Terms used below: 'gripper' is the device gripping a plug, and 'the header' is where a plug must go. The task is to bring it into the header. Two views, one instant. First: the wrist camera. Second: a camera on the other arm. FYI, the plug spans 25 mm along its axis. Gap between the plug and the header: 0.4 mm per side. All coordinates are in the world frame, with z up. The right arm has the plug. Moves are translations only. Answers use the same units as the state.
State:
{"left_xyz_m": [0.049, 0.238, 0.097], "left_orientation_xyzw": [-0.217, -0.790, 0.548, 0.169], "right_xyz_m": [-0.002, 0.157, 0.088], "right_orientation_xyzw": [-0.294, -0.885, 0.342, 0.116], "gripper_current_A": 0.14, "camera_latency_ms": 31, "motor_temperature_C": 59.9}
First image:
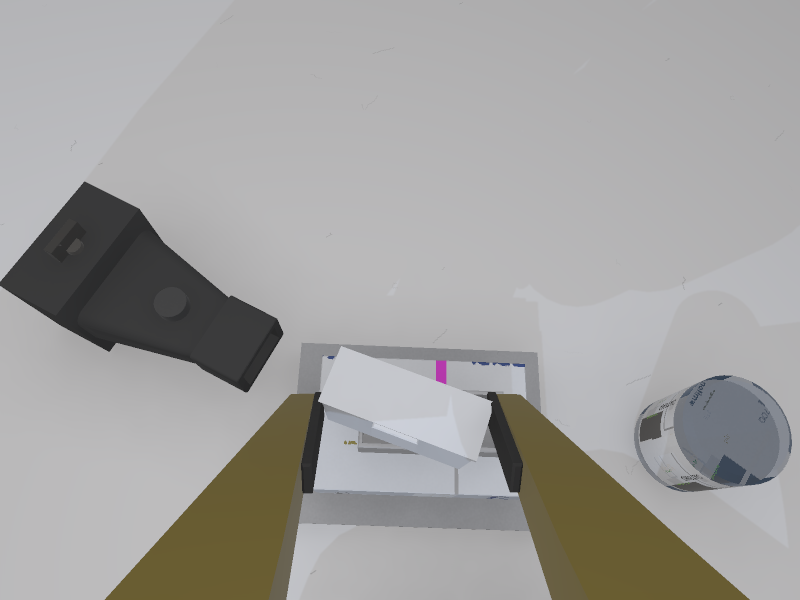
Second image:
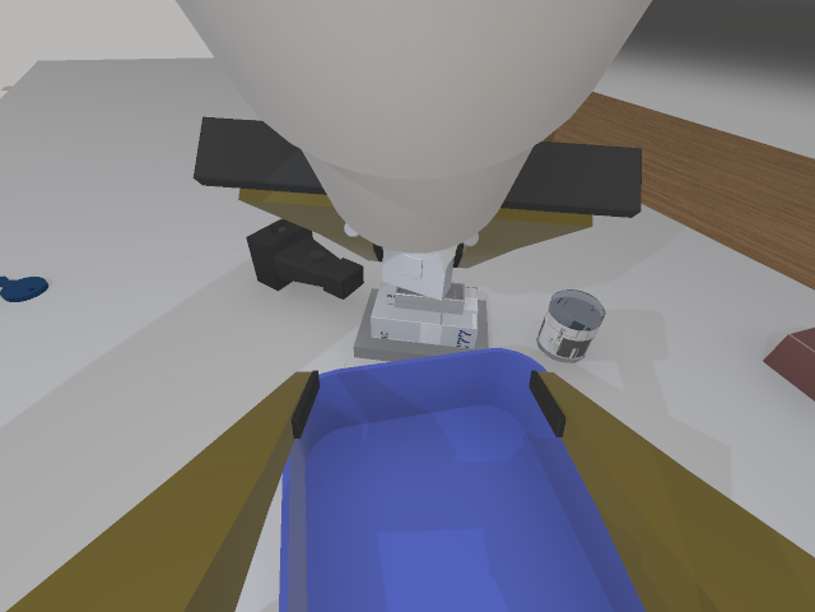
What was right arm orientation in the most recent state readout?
[-0.294, -0.885, 0.342, 0.116]
